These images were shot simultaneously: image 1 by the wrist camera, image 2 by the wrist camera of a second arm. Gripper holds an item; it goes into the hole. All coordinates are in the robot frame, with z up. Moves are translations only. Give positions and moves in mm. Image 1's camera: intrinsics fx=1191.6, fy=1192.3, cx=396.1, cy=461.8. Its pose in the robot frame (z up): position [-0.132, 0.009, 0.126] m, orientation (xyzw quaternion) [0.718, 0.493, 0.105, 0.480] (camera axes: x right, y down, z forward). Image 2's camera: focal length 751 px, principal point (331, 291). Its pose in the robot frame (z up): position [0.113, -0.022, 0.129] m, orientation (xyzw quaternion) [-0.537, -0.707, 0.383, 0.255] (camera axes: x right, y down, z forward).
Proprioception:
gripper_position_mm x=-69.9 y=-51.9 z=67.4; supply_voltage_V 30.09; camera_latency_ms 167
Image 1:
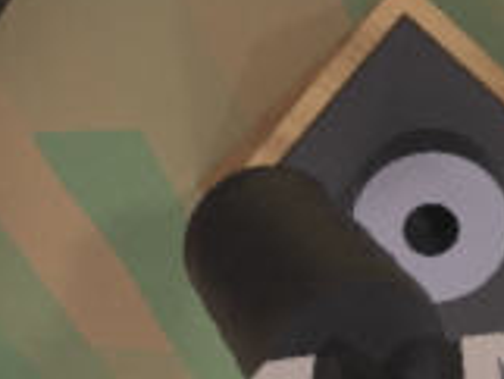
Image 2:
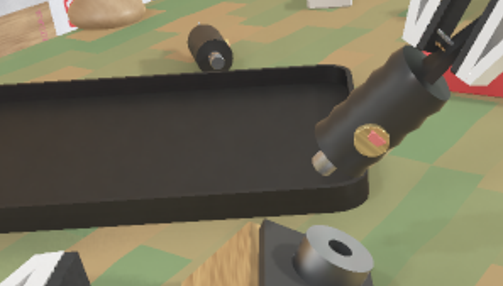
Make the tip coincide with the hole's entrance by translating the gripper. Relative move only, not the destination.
x=17.8 y=10.4 z=-15.0
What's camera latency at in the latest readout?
167 ms
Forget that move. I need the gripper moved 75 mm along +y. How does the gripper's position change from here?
x=0.0 y=75.0 z=0.0
